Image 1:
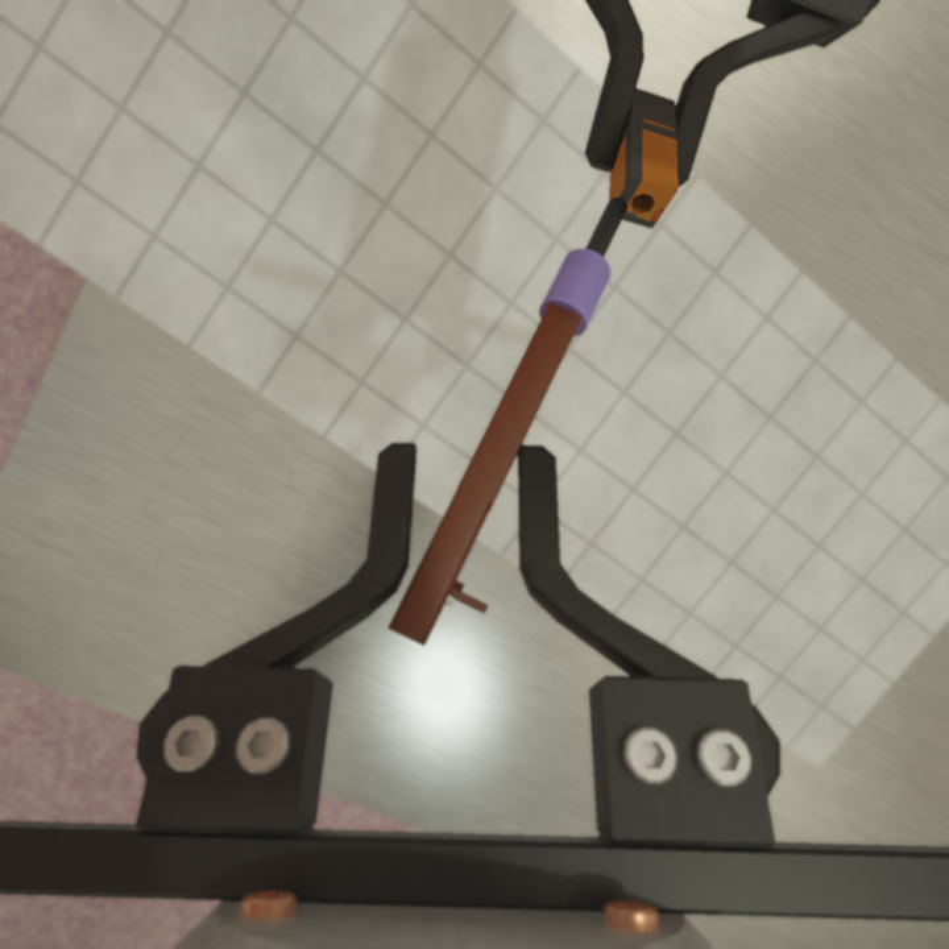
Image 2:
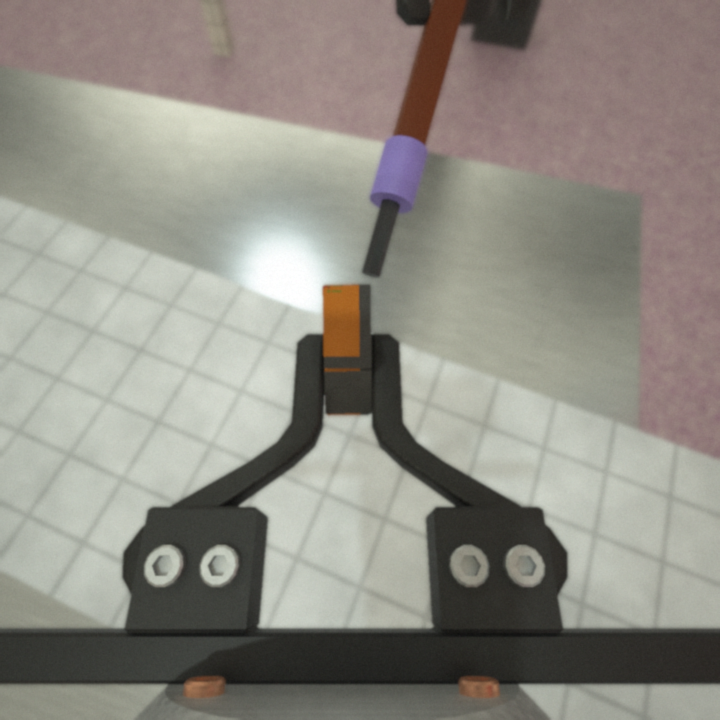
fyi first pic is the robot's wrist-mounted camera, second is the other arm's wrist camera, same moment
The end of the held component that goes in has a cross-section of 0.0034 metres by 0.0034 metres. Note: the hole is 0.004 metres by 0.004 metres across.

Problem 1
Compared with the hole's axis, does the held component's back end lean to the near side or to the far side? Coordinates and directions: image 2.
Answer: far side

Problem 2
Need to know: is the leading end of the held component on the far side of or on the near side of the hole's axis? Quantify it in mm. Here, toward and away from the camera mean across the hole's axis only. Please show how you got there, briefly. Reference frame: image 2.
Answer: Image 2: tip at (370, 275), hole at (347, 284)
Image 1: tip at (618, 205), hole at (642, 203)
Let g be the gap along the axis, d the offset away from image 2's camera, and s the offset to the right in image 2
s ≈ 4.4 mm
In image 2 it looks 1.8 mm out along the axis: 1.0 g + 0.03 d = 1.8
In image 1 it looks -0.2 mm out along the axis: 0.66 g + 0.67 d - 0.35 s = -0.2
Solving: g = 1.8 mm, d = 0.2 mm
=> far side, 0.2 mm

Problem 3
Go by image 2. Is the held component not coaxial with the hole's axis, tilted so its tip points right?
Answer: no
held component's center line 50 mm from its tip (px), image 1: (495, 456)
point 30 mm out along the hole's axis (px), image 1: (641, 345)
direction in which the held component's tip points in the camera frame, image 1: [0.43, -0.87, 0.26]
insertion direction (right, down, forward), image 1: [0.12, -0.90, 0.41]
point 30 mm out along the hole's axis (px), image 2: (344, 108)
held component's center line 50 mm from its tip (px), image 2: (443, 18)
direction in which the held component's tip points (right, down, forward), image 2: [-0.27, 0.96, -0.02]
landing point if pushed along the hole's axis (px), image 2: (370, 284)
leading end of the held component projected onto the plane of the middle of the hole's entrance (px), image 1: (618, 198)

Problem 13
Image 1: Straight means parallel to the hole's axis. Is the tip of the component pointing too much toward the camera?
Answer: Yes
